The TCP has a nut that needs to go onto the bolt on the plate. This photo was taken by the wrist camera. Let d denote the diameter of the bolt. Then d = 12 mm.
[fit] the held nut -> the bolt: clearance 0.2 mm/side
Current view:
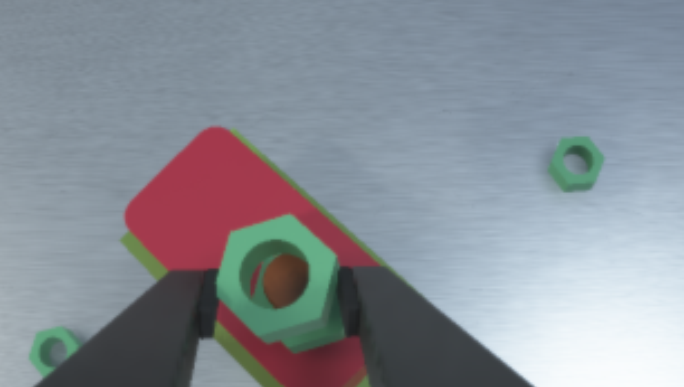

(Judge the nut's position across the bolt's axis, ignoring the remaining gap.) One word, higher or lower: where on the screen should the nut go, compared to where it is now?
higher

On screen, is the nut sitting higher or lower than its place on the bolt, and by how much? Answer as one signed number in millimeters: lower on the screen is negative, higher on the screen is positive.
-1.3 mm

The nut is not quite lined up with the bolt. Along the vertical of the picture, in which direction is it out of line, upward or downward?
Downward

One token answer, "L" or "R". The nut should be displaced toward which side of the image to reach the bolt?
R
